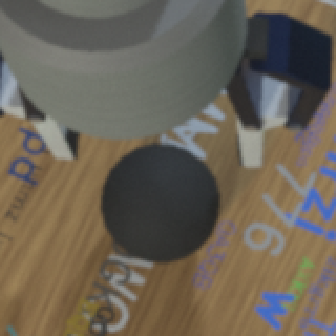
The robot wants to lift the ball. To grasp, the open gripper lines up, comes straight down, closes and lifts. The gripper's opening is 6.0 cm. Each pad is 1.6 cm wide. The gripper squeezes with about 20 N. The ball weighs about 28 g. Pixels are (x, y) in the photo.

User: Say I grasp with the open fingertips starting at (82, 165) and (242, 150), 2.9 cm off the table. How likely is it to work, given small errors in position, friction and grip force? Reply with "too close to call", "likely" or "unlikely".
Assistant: too close to call
